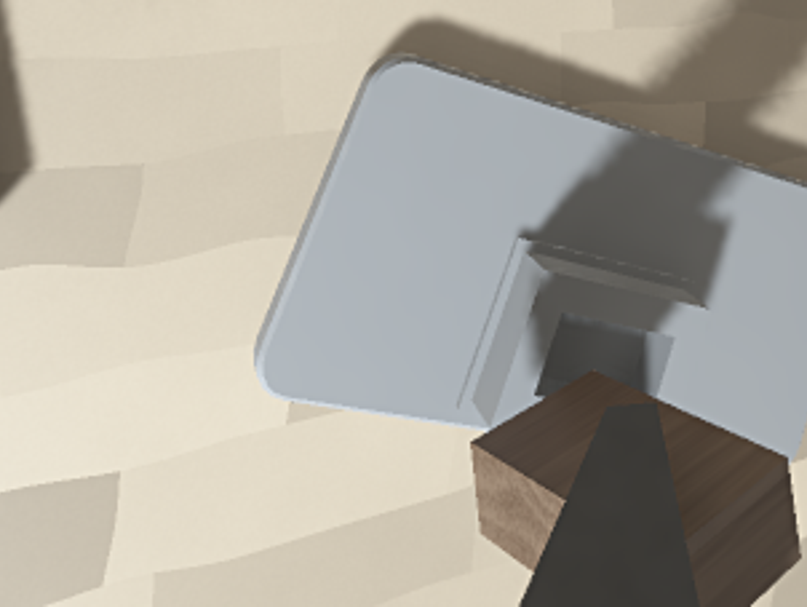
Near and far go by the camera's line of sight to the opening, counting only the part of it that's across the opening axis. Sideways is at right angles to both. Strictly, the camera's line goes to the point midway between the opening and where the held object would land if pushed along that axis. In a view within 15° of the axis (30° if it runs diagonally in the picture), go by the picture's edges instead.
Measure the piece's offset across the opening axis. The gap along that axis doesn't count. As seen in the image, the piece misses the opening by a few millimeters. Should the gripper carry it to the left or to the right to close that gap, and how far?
To the right, 17.6 mm

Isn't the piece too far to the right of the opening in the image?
No

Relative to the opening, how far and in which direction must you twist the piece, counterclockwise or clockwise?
Twist it 28° clockwise.

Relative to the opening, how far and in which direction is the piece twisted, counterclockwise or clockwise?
It's twisted 28° counterclockwise.

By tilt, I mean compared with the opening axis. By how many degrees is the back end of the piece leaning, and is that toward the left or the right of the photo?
14°, toward the right.
